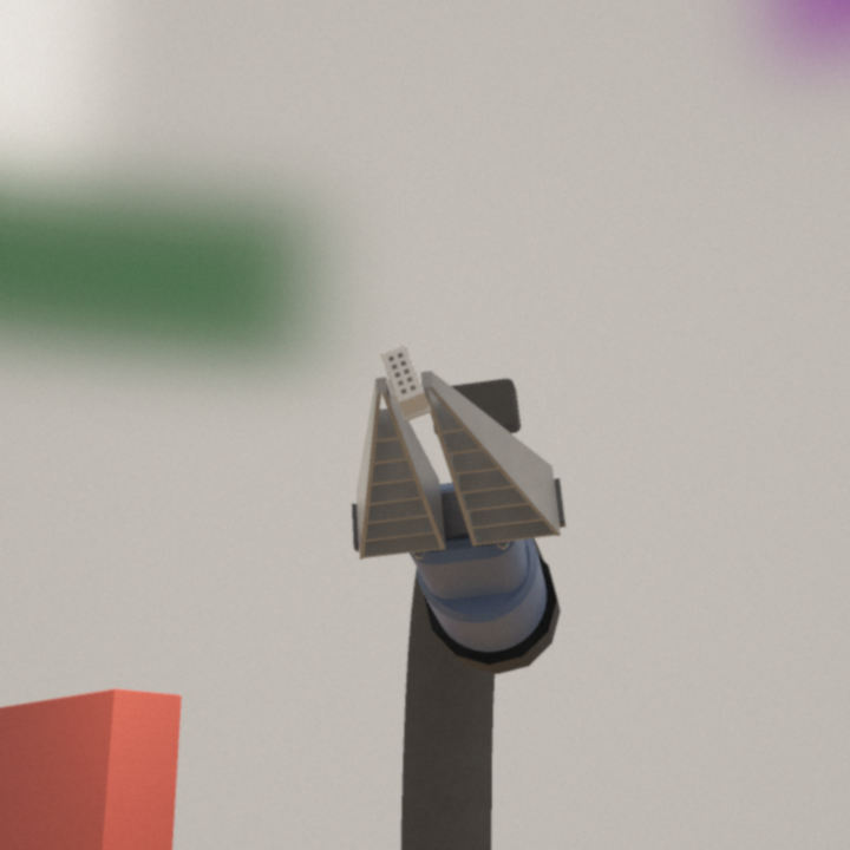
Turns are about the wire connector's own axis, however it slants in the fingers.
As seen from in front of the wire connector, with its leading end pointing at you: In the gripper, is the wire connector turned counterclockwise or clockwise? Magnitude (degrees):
Counterclockwise, 15°
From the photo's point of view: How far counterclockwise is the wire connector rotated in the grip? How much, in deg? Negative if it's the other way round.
15
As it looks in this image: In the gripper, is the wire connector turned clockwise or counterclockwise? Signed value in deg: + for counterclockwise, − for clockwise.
15
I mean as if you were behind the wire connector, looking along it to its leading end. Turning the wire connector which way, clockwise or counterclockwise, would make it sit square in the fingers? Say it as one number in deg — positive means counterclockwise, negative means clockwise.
15
